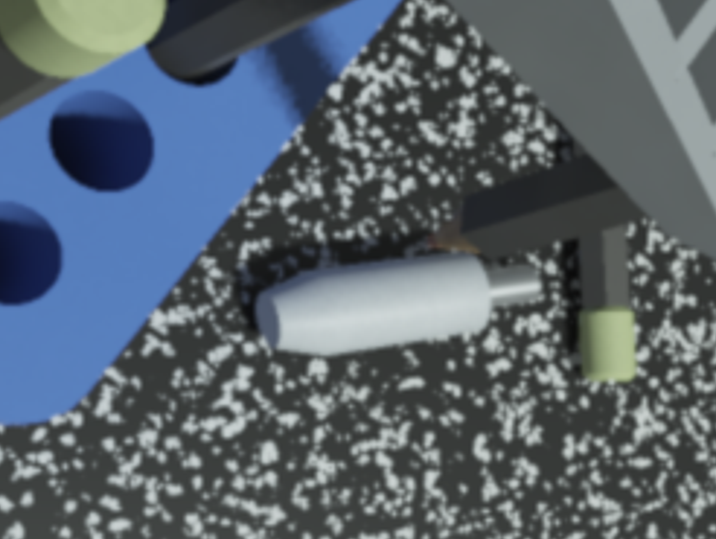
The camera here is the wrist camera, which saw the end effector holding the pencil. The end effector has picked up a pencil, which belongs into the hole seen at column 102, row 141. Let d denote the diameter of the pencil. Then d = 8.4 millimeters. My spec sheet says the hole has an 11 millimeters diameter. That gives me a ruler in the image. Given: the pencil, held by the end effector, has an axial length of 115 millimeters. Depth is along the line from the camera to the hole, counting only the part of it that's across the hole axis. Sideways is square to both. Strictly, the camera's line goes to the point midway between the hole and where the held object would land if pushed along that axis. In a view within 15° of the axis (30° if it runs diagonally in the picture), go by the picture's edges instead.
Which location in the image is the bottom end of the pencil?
(429,241)
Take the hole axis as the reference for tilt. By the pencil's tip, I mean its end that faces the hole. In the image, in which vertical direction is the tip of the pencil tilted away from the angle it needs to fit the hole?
Down
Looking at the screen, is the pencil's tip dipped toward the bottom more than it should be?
Yes
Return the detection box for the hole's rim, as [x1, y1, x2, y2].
[48, 90, 154, 192]
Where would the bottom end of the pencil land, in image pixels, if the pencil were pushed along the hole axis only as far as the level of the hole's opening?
(401,247)
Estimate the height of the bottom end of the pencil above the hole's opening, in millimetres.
7.6 mm
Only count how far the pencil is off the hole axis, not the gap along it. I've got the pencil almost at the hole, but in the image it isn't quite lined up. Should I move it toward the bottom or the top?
top
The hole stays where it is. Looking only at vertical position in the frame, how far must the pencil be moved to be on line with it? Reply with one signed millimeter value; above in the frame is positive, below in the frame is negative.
+20.8 mm
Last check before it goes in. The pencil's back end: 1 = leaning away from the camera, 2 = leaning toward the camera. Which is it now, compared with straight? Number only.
2
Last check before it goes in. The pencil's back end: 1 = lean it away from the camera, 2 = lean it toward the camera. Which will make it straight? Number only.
1
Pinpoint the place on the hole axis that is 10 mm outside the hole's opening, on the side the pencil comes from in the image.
(132,128)
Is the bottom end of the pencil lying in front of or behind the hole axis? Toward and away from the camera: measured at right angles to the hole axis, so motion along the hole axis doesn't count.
behind
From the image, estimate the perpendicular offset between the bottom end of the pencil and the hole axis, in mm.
35.4 mm
